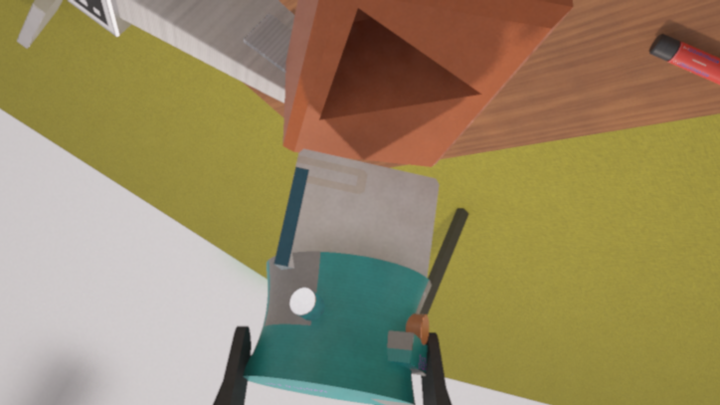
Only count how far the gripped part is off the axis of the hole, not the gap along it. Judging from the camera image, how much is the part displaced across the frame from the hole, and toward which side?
5 mm toward the left
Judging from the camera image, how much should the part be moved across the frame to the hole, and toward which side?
5 mm toward the right
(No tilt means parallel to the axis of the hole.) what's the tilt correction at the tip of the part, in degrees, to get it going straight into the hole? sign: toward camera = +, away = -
+3°
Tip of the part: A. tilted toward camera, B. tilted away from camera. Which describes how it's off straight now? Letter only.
B
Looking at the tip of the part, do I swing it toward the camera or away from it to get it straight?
Toward
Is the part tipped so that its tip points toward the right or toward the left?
Its tip points toward the right.
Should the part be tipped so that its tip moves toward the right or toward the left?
Its tip should move toward the left.
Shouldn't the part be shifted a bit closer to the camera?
Yes
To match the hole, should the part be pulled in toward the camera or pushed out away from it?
Pulled in
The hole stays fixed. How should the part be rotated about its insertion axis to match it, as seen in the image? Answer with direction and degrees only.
clockwise 35 degrees
